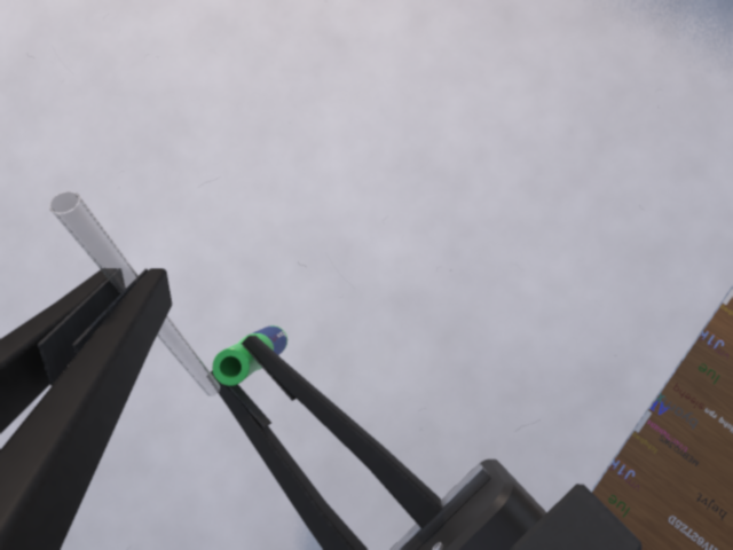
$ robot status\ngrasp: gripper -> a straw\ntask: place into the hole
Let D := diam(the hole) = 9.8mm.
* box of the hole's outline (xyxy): [219, 356, 241, 378]
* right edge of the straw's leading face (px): (219, 388)
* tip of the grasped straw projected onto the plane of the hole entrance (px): (231, 375)
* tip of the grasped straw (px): (212, 389)
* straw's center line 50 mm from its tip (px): (169, 334)
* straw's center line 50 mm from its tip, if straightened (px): (160, 425)

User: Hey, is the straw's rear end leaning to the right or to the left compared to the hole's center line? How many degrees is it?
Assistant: left, 0.3°
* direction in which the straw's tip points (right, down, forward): [-0.01, 0.52, 0.85]

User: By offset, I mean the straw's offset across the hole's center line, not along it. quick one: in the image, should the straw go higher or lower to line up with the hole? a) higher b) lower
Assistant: a

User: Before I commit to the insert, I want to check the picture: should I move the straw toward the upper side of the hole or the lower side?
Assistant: Move it toward the upper side in the picture.
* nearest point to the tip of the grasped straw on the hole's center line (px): (211, 379)
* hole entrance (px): (230, 367)
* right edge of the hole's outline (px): (241, 367)

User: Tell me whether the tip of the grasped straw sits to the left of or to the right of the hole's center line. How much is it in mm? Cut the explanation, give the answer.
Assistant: right, 0.3 mm

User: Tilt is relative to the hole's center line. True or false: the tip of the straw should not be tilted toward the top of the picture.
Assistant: False
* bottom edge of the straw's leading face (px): (211, 396)
